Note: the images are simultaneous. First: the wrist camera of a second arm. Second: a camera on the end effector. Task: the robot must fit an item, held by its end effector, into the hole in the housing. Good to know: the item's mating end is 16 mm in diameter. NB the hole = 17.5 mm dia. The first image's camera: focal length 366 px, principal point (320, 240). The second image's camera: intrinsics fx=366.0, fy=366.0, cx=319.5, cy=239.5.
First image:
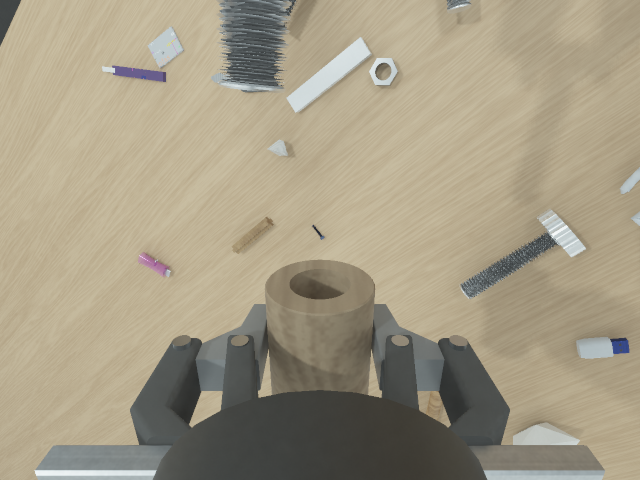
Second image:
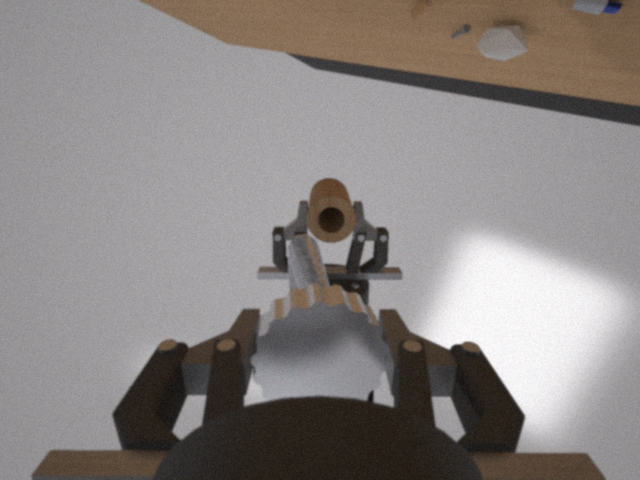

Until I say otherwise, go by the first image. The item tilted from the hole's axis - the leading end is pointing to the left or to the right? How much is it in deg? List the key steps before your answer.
Leading end at (252, 89)
10 mm back along its center line: (253, 40)
If it were straight, that would be at (249, 40)
The difference has a component of 4.5 px to the right
At about 4.59 px/mm, that's 4.5 / 4.59 = 1.0 mm
Its back end leans asin(1.0 / 10) = 6° that way, so its leading end points to the left
Final answer: Left, 6°
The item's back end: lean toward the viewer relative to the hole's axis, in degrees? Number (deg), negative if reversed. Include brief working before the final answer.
Leading end at (252, 89)
10 mm back along its center line: (253, 40)
If it were straight, that would be at (249, 40)
The difference has a component of 0.1 px toward the viewer
At about 0.65 px/mm, that's 0.1 / 0.65 = 0.2 mm
Its back end leans asin(0.2 / 10) = 1° that way, so its leading end points away from the viewer
Final answer: 1
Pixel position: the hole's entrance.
(320, 283)
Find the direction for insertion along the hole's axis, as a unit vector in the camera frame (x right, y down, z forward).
[0.00, 0.92, 0.39]
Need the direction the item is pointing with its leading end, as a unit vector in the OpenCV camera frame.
[-0.10, 0.92, 0.39]
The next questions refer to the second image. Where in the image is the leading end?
(303, 248)
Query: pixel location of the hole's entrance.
(331, 220)
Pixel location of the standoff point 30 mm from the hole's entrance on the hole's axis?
(332, 234)
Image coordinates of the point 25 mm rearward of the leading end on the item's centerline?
(306, 268)
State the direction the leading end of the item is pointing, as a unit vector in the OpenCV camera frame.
[-0.10, -0.33, 0.94]
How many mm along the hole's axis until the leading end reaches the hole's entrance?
51.2 mm
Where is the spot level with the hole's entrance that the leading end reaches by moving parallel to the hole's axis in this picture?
(306, 220)
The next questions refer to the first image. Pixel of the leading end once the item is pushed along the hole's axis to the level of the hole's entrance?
(265, 283)
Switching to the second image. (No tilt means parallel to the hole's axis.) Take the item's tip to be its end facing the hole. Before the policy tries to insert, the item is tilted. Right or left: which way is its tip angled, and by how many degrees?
Left, 6 degrees
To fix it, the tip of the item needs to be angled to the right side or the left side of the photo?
It needs to be angled to the right side.
